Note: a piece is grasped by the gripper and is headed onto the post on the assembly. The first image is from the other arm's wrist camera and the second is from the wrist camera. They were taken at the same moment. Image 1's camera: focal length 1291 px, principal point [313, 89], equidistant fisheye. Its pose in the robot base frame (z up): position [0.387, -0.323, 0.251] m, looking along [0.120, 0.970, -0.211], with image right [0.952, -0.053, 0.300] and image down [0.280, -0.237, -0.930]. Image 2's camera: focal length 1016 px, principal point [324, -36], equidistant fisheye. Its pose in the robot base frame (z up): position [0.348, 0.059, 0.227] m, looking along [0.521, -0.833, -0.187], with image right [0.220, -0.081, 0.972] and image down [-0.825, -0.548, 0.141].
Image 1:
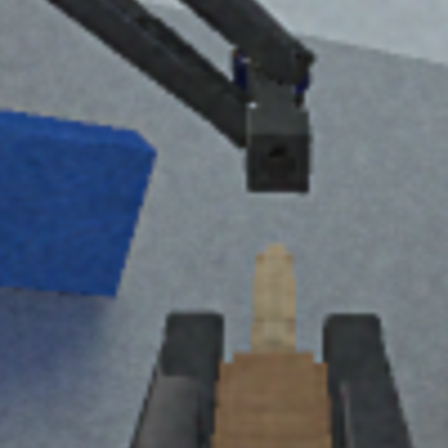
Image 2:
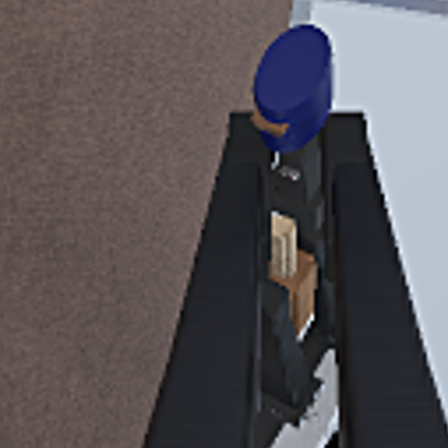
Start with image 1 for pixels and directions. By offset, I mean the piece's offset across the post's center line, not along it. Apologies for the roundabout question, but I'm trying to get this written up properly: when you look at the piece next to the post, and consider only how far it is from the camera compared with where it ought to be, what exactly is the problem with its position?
It's too close to the camera

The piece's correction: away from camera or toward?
Away from the camera.

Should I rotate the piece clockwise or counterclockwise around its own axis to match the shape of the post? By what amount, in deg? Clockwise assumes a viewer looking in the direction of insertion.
Clockwise, 2.2°

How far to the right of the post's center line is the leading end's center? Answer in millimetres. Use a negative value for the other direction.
+0.5

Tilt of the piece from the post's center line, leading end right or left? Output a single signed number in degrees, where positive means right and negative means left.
+2.0

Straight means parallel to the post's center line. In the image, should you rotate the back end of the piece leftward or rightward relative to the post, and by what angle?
Rightward, 2.0°

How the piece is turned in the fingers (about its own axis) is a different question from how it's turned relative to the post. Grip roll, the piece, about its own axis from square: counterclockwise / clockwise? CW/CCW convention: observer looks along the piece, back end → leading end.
Clockwise
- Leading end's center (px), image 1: [278, 164]
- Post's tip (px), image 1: [274, 261]
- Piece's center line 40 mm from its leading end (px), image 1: [272, 86]
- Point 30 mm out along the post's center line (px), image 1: [275, 179]
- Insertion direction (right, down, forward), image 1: [0.02, 0.34, -0.94]
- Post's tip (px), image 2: [282, 225]
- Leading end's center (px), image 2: [304, 197]
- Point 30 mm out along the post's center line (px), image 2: [280, 177]
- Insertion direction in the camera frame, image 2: [-0.02, 0.53, 0.85]
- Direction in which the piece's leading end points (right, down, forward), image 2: [0.01, 0.51, 0.86]
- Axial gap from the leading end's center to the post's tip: 24.5 mm
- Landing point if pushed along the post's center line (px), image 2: [304, 234]
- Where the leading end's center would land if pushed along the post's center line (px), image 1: [278, 230]

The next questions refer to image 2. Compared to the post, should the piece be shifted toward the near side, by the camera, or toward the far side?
Toward the far side, 2.2 mm.

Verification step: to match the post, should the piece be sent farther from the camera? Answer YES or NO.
YES
